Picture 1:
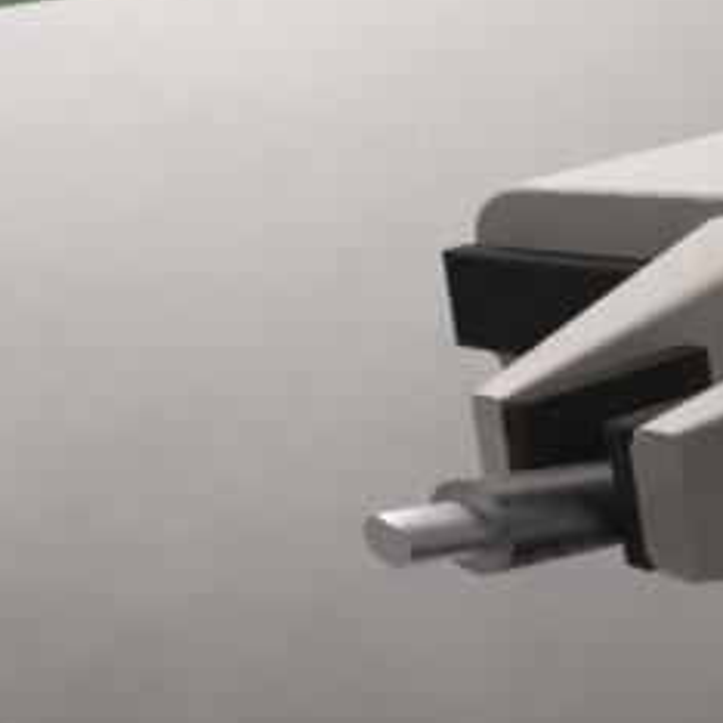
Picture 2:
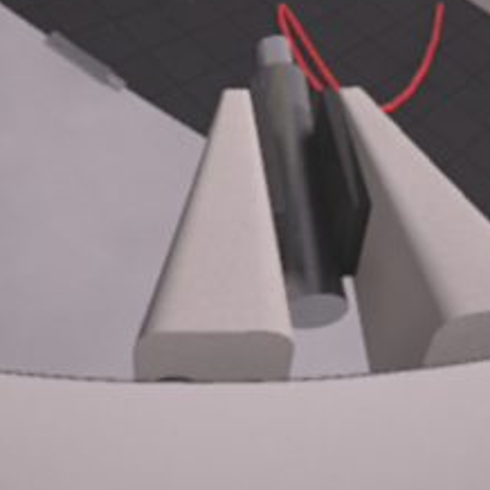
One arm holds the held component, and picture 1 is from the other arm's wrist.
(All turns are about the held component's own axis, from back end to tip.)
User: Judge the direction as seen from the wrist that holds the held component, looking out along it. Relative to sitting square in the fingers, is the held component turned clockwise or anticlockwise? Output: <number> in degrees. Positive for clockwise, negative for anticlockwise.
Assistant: -15.6
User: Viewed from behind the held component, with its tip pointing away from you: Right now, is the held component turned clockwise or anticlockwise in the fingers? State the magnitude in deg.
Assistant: 15.6° anticlockwise
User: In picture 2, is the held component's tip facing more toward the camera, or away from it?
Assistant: Away
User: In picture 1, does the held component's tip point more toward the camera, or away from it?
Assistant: Toward
